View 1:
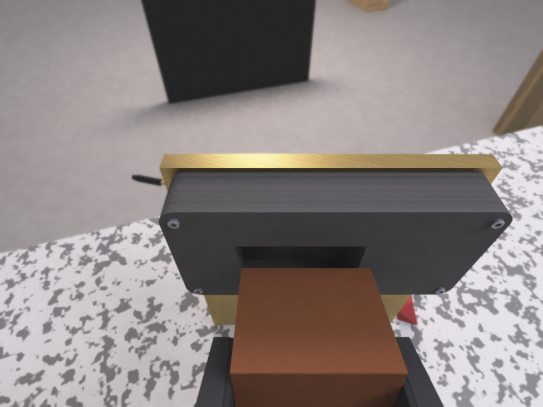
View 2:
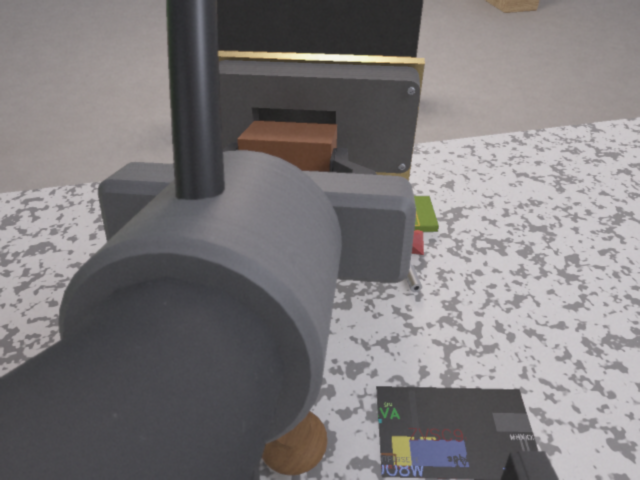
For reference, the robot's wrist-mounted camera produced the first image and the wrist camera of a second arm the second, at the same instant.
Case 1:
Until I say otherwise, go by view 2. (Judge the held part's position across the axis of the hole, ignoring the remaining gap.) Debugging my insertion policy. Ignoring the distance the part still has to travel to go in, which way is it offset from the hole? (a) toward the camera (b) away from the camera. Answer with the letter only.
b
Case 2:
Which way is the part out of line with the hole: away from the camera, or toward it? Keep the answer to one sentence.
It is out of line away from the camera.
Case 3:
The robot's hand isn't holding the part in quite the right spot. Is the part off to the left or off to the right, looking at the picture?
It's off to the right.
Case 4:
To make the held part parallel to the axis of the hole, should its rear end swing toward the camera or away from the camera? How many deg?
away, 13.8°
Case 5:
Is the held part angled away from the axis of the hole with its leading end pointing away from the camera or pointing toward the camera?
away
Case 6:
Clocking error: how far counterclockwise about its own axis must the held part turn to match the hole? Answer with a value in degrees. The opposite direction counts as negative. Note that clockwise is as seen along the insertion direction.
0.0
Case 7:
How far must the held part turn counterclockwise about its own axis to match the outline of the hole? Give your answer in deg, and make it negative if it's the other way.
0.0
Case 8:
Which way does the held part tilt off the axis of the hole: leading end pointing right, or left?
right
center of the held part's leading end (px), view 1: (303, 297)
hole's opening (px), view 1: (297, 270)
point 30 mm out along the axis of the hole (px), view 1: (302, 343)
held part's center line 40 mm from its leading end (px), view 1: (314, 401)
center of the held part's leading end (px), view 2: (295, 150)
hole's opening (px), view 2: (294, 135)
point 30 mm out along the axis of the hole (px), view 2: (287, 161)
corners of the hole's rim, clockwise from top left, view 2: (251, 107), (336, 111), (335, 162), (256, 158)
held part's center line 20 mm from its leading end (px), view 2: (290, 160)
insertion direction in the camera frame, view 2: [0.11, -0.65, 0.75]
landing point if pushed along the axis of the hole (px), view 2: (298, 141)
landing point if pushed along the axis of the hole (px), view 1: (301, 274)
